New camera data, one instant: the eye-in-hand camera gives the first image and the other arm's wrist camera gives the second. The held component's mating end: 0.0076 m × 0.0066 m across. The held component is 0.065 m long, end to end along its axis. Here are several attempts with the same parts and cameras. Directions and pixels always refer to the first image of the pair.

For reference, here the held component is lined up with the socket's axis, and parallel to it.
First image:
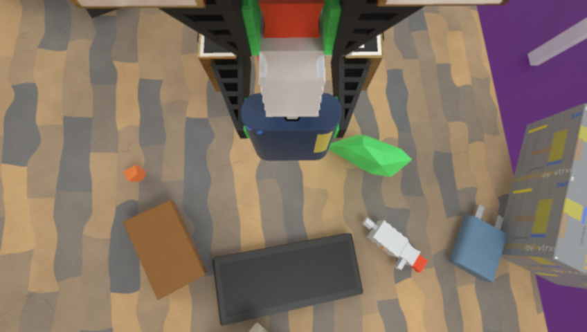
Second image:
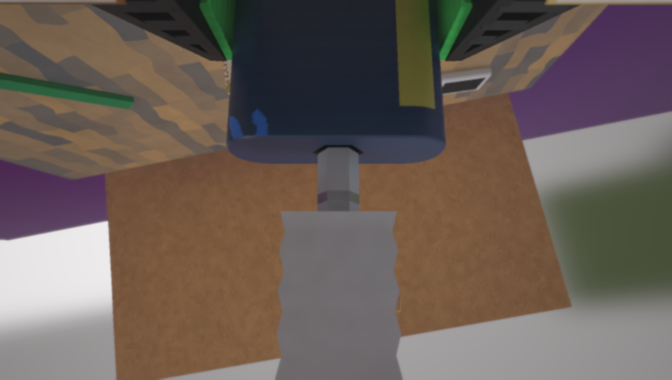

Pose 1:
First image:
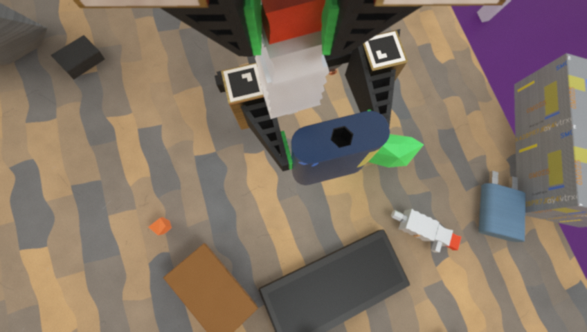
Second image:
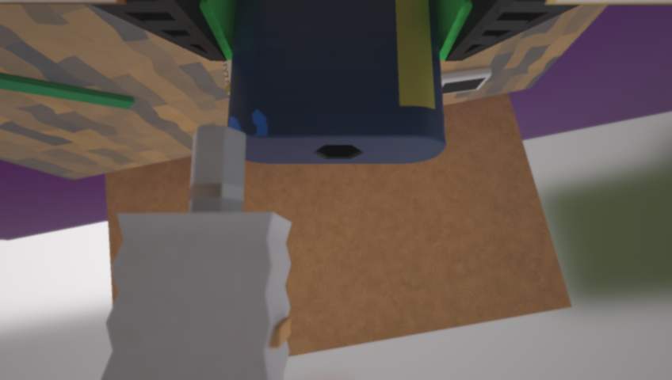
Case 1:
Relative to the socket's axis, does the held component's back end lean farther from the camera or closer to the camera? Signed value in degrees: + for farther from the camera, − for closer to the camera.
-2
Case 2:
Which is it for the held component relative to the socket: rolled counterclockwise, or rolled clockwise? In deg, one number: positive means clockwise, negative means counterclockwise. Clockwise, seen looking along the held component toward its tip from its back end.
-2
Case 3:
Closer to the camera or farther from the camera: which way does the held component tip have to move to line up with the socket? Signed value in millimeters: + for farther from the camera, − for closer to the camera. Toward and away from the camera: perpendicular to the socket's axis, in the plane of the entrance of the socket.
-7.7
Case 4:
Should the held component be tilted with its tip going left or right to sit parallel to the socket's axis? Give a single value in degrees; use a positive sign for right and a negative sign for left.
1
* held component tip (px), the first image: (290, 106)
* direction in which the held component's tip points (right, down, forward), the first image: [-0.01, 0.18, 0.98]

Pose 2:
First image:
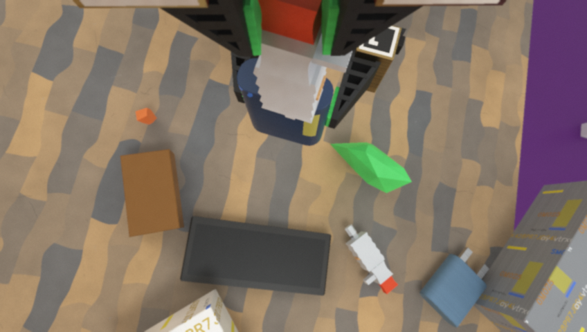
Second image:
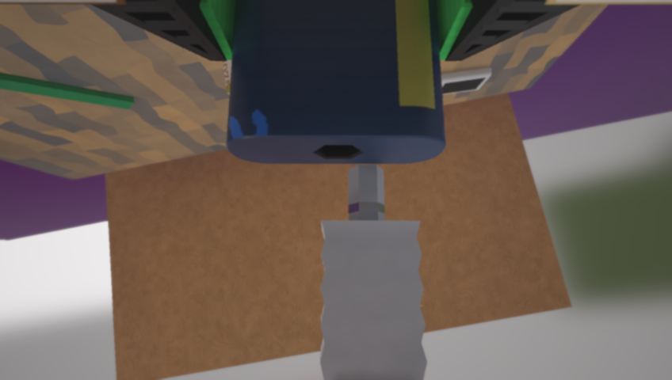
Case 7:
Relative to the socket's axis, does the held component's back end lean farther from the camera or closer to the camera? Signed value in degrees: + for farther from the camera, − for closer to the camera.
0
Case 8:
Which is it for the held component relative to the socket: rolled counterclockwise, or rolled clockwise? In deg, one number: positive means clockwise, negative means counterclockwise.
2
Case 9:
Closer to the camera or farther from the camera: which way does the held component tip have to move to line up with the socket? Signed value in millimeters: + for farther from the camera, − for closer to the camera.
11.9
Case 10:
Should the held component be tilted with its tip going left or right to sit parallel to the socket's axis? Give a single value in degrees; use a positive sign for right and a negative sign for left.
0
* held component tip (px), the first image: (292, 111)
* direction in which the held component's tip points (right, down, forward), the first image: [0.00, 0.22, 0.98]

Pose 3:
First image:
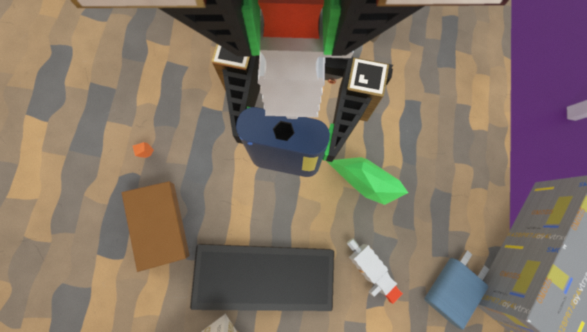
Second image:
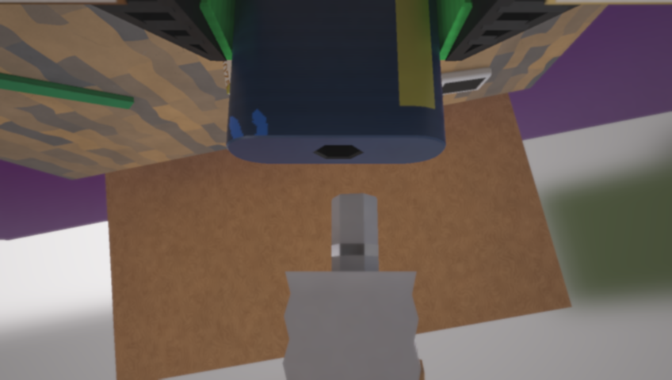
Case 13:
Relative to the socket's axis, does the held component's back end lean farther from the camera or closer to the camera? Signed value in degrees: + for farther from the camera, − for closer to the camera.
0
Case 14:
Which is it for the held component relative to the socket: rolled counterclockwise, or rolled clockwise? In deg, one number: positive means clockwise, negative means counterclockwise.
-10
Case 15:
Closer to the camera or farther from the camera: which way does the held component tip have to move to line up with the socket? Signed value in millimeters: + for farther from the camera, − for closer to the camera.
-4.7
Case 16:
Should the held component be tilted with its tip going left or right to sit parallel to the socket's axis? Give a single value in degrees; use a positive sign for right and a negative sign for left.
0
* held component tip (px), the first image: (292, 111)
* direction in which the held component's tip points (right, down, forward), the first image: [0.00, 0.22, 0.98]

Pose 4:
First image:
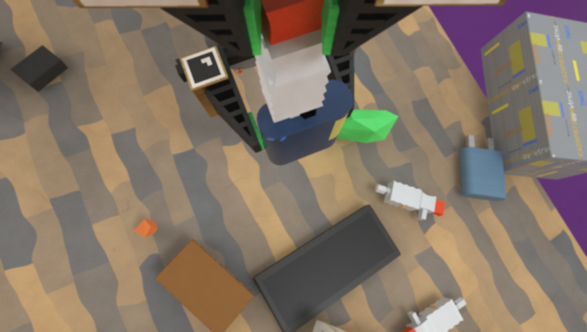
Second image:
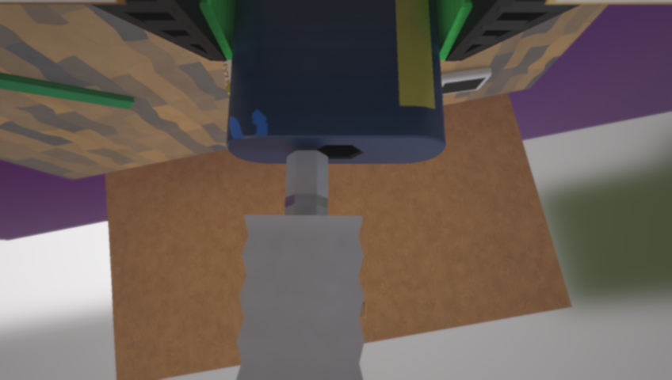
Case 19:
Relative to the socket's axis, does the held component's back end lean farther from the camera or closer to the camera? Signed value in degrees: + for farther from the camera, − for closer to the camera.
0
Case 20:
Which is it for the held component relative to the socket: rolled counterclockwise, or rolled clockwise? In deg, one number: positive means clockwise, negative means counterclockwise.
2
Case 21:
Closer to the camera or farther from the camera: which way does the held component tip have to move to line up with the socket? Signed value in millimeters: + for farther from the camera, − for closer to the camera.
1.5
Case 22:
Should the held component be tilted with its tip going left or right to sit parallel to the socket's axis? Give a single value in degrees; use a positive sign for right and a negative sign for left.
0
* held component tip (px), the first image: (292, 109)
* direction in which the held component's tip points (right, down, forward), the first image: [0.00, 0.21, 0.98]

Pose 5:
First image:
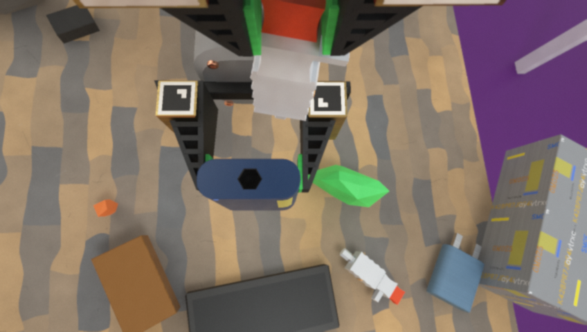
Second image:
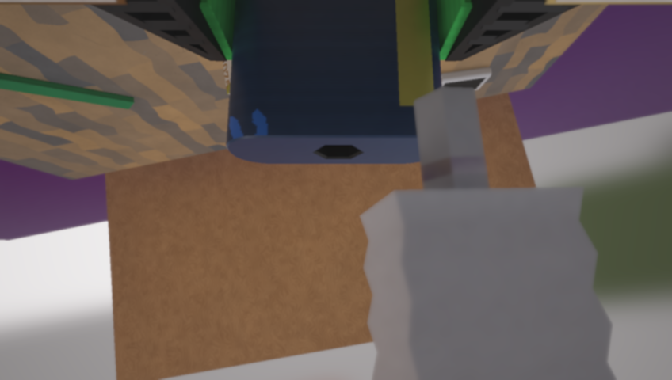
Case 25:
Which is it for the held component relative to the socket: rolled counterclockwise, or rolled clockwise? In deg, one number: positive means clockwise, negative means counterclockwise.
9
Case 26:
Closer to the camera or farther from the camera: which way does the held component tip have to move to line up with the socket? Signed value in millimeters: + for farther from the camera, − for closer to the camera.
-23.6
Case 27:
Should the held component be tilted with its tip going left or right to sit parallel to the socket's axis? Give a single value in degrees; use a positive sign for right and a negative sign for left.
3
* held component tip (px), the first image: (281, 111)
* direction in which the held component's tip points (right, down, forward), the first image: [-0.08, 0.22, 0.97]
